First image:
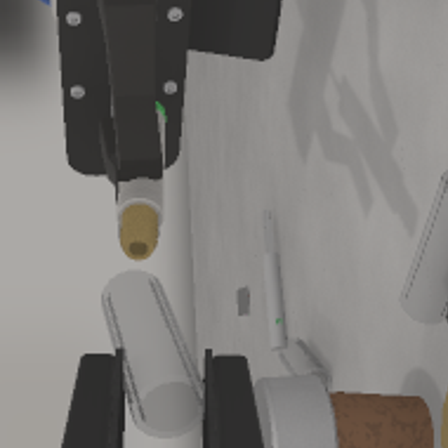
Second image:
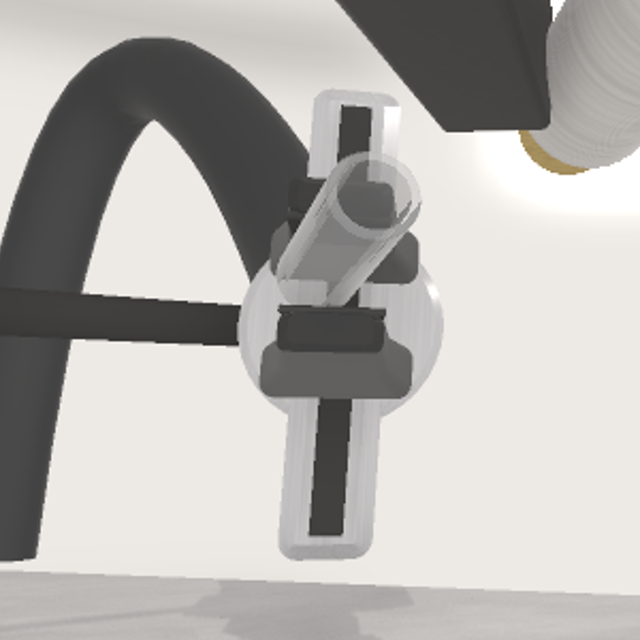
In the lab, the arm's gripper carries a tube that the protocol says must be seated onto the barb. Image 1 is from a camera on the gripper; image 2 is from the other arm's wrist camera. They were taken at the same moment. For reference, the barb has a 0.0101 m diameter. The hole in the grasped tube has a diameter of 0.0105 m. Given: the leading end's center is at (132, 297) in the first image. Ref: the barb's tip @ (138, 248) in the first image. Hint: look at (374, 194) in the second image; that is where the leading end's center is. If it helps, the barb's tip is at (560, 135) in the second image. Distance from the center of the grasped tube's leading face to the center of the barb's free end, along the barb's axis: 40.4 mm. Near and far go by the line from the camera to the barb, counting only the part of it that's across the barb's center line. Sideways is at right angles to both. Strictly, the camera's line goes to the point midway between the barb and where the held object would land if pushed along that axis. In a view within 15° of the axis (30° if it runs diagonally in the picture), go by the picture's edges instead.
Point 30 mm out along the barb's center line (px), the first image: (133, 327)
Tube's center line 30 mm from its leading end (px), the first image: (160, 378)
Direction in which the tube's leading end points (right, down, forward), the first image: [-0.20, -0.33, 0.92]
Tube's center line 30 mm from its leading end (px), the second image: (328, 259)
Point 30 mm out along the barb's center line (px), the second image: (517, 187)
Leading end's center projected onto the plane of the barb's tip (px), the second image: (383, 124)
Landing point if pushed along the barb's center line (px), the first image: (138, 190)
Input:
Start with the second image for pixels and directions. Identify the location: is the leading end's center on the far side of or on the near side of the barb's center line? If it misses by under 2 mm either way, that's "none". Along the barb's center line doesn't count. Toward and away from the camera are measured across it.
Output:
Near side
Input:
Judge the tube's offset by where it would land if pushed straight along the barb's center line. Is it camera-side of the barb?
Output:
Yes.
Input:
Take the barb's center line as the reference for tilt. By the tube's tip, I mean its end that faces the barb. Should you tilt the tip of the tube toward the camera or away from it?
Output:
toward
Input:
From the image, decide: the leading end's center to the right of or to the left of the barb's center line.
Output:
Left
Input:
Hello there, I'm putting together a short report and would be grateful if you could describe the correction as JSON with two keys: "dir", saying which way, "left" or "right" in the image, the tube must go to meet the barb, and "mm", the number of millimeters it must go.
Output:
{"dir": "right", "mm": 17.1}
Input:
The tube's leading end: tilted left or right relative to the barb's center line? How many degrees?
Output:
Right, 7 degrees
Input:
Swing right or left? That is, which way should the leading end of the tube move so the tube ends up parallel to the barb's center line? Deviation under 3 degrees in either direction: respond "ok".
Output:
Left
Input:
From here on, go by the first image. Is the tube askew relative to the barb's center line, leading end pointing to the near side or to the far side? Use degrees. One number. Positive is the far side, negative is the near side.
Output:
13
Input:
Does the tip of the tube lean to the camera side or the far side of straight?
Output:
It leans to the far side, by 13°.
